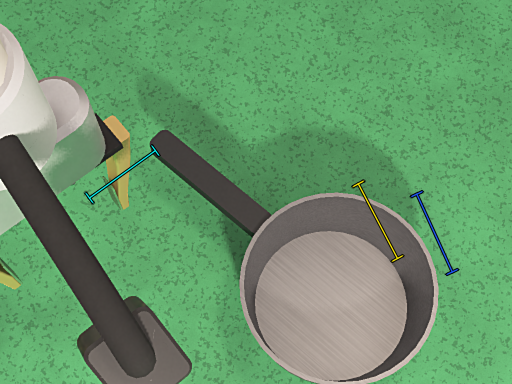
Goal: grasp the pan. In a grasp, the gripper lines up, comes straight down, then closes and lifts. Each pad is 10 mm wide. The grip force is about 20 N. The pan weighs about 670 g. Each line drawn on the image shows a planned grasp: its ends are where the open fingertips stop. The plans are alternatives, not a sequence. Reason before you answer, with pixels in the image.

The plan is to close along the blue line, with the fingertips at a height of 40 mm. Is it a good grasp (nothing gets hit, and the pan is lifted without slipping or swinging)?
Open fingertips: (416, 194) and (452, 271)
Way in: clear.
Between the pads: nothing. They close 14 mm to the side of it.
Answer: No.

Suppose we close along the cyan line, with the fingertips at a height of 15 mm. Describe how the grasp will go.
Open fingertips: (89, 197) and (155, 150)
Way in: clear.
Between the pads: nothing. They close 3 mm to the side of it.
Answer: The fingers miss it, and close on air.
